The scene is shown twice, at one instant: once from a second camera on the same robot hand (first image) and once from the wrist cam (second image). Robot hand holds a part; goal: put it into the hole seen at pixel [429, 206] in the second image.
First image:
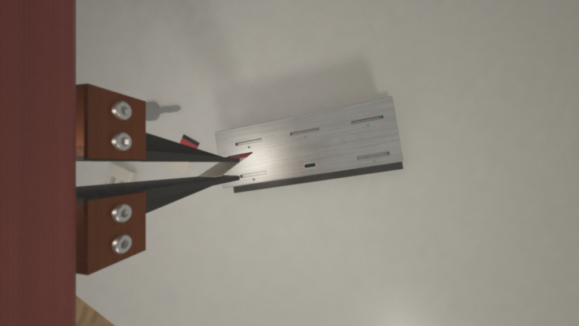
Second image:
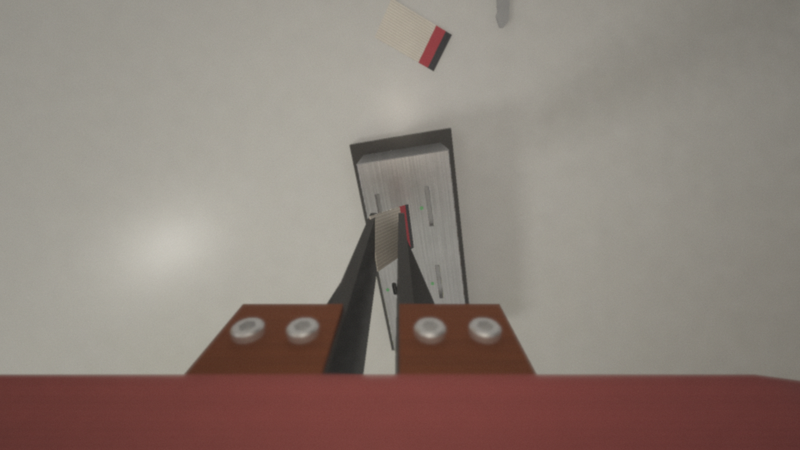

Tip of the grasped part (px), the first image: (240, 154)
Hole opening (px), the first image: (248, 142)
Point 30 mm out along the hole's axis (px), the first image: (231, 138)
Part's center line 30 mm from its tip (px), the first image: (214, 172)
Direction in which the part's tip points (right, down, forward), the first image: [0.33, -0.39, 0.86]
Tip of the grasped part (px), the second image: (410, 225)
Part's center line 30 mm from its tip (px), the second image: (382, 239)
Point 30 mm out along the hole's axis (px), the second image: (435, 226)
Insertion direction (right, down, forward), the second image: [0.00, -0.34, 0.94]
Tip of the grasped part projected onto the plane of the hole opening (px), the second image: (408, 211)
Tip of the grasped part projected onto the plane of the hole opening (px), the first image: (251, 155)
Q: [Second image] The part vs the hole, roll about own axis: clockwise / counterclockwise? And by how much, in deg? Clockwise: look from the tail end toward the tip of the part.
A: Counterclockwise, 1°
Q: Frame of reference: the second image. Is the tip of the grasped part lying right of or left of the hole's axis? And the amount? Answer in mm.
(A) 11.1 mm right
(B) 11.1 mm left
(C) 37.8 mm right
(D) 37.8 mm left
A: B
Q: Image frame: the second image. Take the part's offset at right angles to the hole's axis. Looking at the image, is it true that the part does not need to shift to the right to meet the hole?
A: No
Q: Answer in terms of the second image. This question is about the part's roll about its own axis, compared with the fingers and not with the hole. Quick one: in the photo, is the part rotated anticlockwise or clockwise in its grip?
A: It's rotated anticlockwise in its grip.
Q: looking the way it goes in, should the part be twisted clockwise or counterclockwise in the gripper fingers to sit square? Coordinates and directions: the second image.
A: clockwise
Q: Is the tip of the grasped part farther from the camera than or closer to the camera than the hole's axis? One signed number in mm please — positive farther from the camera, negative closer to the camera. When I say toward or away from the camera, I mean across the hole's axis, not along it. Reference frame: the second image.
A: +0.6
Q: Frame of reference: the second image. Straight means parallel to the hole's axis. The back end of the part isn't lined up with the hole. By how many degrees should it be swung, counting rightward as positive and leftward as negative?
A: +21°
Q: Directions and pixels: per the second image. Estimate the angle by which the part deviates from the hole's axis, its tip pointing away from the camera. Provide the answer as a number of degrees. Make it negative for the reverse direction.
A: +14
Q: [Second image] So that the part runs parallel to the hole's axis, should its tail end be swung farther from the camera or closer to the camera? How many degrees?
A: Farther, 14°
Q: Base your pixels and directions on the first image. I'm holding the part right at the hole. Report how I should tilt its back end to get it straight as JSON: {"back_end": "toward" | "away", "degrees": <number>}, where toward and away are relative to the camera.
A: {"back_end": "toward", "degrees": 5}
